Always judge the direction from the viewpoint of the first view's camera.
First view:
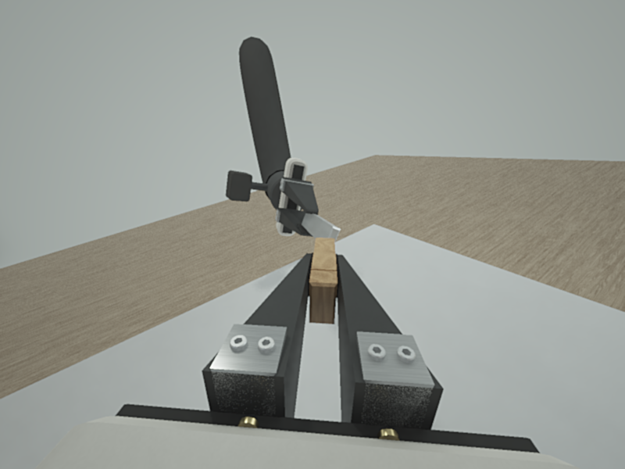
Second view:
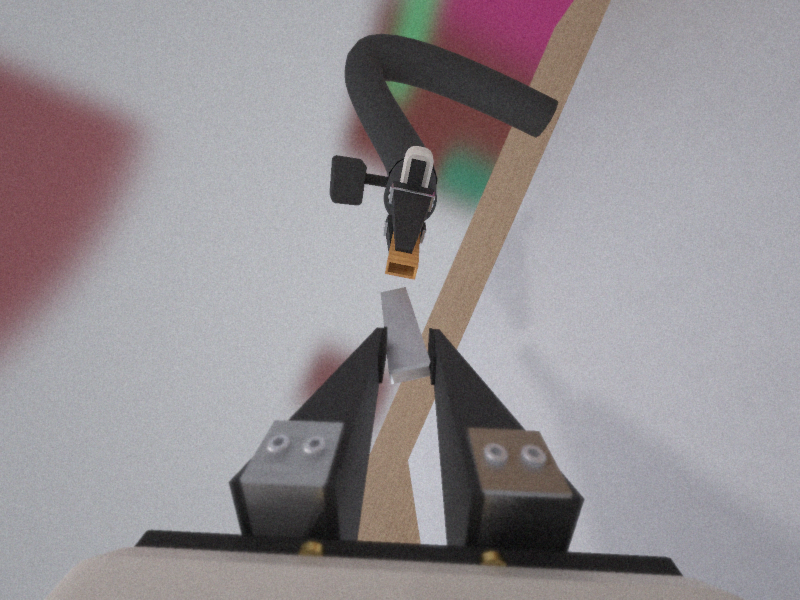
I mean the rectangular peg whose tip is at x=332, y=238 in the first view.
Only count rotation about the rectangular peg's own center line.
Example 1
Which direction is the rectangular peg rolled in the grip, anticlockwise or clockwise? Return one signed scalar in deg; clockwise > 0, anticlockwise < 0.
12
